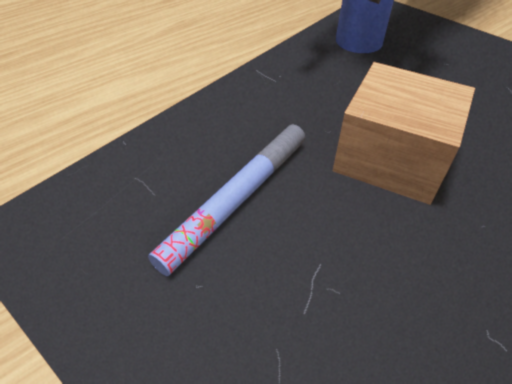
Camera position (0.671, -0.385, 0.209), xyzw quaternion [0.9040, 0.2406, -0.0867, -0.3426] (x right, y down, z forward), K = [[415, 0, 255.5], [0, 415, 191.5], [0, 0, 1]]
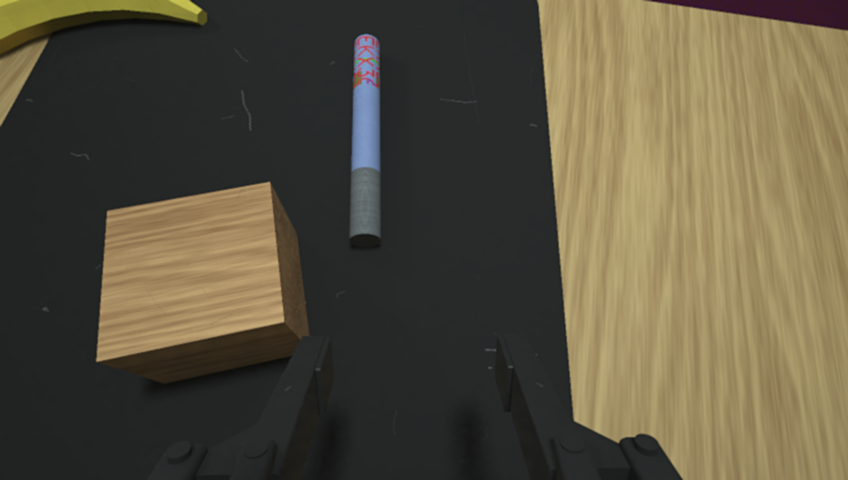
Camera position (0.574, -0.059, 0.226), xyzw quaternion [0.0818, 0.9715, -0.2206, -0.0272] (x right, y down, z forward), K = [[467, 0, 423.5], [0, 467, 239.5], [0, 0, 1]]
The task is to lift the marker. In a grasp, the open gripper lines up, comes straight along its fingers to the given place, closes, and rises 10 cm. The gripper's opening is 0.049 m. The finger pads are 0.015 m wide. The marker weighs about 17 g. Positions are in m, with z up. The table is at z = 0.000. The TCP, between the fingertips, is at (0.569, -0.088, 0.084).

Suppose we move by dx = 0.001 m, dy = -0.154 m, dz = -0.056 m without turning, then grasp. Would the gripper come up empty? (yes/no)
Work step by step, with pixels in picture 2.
Open fingertips: (323, 99) and (412, 99)
Their height above the table: 0.028 m
Way in: clear.
Between the pads: nothing. They close 0.009 m short of it.
Answer: yes

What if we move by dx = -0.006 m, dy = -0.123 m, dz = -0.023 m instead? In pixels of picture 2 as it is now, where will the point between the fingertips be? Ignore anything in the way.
(383, 98)
